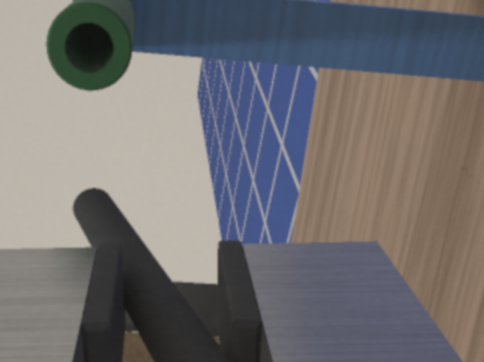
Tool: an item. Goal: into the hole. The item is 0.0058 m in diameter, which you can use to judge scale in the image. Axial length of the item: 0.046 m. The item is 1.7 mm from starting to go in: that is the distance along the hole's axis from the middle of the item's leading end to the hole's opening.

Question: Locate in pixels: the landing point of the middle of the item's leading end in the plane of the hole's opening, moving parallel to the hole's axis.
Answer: [92, 201]
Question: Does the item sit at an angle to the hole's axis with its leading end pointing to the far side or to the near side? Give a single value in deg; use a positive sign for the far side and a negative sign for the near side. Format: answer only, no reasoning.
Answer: 5.0
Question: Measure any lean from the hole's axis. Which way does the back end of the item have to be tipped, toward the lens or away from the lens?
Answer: Away from the lens
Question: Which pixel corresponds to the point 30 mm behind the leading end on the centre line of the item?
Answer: [155, 305]
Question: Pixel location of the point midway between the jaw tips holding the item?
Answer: [170, 283]
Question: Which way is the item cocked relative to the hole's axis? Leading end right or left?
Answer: Left
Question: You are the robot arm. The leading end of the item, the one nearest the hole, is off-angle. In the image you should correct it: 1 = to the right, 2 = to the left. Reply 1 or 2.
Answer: 1
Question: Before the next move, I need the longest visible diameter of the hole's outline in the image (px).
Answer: 51 px
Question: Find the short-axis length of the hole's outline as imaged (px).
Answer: 48 px
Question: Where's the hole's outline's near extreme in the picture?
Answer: [95, 23]
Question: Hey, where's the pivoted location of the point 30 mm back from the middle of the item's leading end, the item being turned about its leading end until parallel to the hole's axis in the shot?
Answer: [72, 314]
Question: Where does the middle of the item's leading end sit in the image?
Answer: [91, 205]
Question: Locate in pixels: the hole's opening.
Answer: [89, 48]
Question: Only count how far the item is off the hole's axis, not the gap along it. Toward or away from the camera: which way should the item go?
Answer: Toward the camera
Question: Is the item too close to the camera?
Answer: No.
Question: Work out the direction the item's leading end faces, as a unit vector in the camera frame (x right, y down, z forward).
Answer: [-0.32, -0.40, 0.86]
